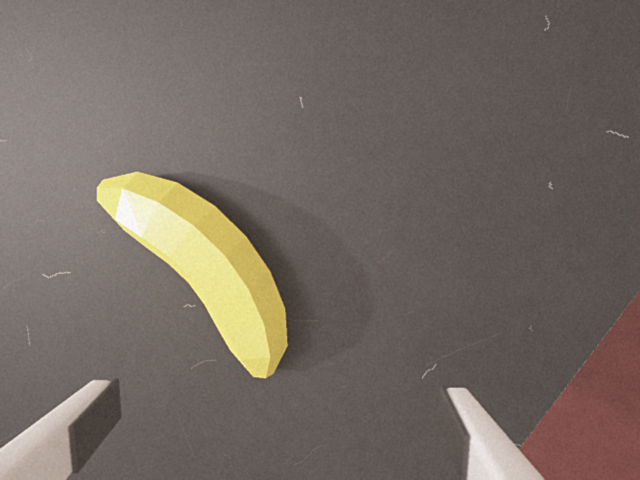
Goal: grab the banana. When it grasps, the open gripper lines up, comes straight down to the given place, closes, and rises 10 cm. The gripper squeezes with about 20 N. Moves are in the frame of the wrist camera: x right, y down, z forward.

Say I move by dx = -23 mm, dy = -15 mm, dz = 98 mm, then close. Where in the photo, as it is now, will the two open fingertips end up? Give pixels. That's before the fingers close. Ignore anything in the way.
[165, 287] and [329, 290]

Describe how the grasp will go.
It slips out of the fingers as they lift.

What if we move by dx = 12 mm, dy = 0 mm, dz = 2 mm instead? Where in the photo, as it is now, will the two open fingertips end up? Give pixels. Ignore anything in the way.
[174, 395] and [487, 402]

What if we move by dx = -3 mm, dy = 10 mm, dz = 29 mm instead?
[151, 397] and [400, 402]

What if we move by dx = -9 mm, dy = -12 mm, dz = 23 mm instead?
[124, 325] and [385, 330]
